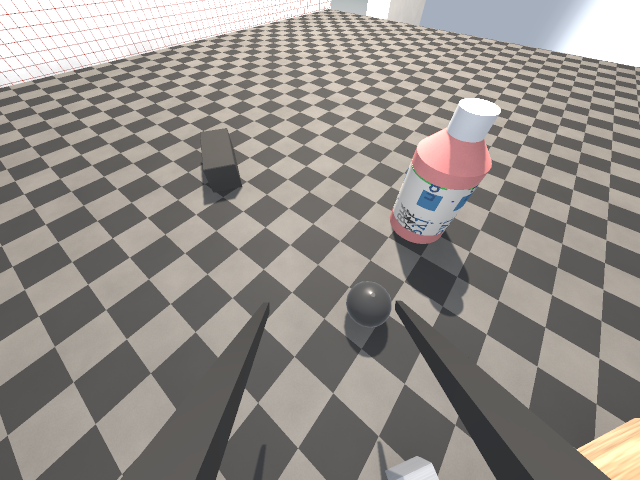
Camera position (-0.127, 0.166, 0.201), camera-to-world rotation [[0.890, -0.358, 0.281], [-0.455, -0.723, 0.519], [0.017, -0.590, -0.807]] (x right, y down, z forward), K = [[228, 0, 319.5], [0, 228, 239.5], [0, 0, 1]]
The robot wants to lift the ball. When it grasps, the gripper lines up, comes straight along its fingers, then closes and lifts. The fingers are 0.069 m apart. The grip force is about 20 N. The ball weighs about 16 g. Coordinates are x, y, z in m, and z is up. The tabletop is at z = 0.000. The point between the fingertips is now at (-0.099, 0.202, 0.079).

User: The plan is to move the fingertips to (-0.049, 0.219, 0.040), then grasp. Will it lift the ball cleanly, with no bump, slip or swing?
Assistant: No.

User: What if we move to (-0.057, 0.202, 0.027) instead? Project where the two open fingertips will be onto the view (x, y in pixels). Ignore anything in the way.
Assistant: (331, 306) and (418, 305)

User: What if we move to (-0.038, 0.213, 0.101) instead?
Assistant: (359, 228) and (478, 227)

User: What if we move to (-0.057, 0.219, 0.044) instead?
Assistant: (321, 278) and (411, 277)
